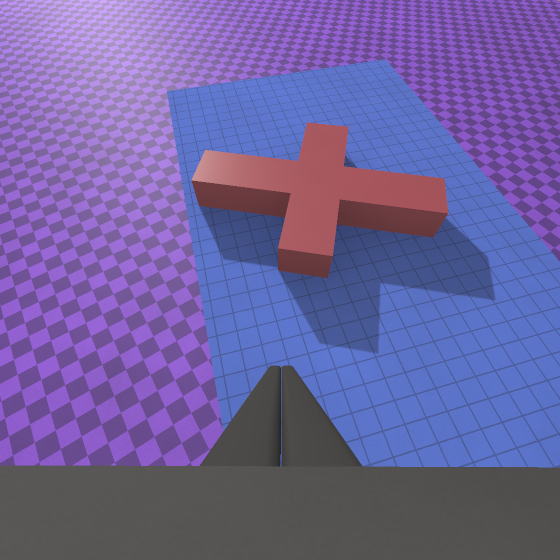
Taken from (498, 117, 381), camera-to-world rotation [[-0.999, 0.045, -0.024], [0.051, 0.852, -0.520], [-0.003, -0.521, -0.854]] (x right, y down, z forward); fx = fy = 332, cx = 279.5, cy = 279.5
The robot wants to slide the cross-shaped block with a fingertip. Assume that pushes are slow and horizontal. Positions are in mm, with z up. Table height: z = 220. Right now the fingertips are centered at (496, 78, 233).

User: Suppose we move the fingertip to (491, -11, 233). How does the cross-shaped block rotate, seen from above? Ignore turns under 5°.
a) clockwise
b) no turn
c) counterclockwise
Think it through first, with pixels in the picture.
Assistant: The push goes from (281, 378) to (281, 224).
In the picture, it goes mostly up.
The center of mass is at (316, 192).
The push's line passes left of the center of mass.
Pushing up, left of the center of mass, turns it clockwise.
Answer: a
